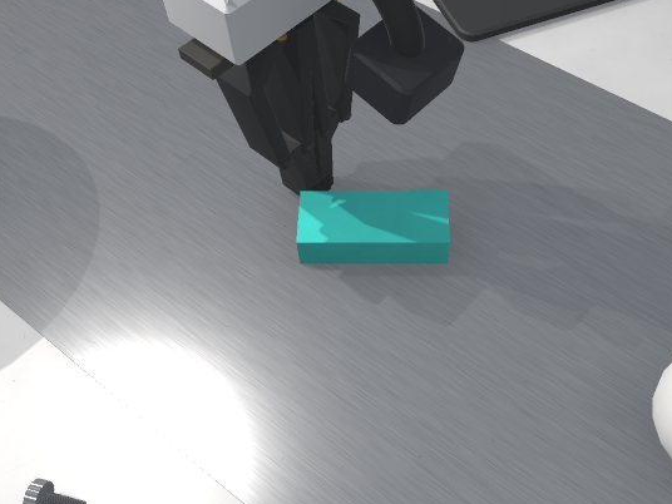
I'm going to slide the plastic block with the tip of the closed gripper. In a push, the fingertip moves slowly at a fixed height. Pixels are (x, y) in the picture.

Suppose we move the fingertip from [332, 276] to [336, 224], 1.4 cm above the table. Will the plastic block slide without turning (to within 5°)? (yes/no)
no
